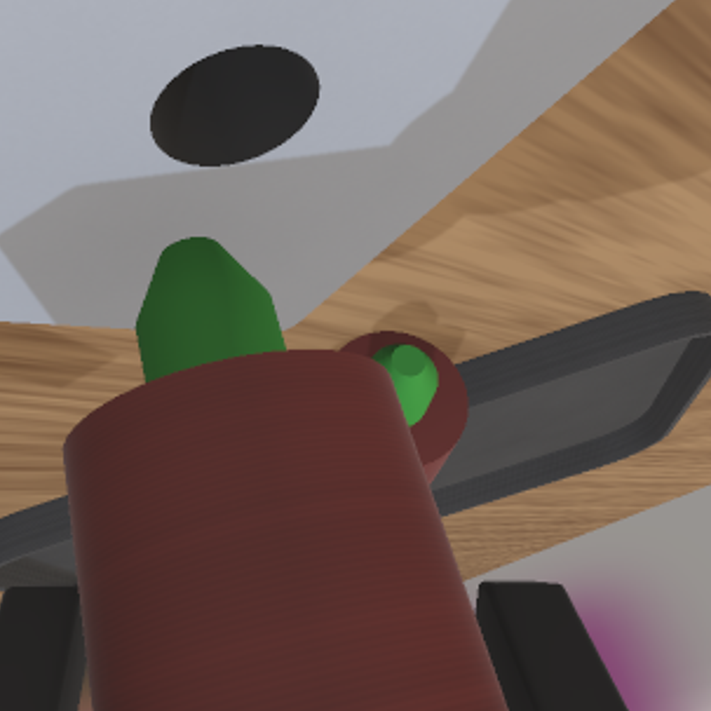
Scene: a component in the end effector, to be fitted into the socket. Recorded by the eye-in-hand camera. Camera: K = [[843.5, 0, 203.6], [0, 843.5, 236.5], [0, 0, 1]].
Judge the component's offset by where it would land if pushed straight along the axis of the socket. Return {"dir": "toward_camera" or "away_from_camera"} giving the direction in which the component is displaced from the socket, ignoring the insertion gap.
{"dir": "away_from_camera"}
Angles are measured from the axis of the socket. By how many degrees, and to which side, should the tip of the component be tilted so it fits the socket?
2° to the left
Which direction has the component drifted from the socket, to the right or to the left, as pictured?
It has drifted to the left.
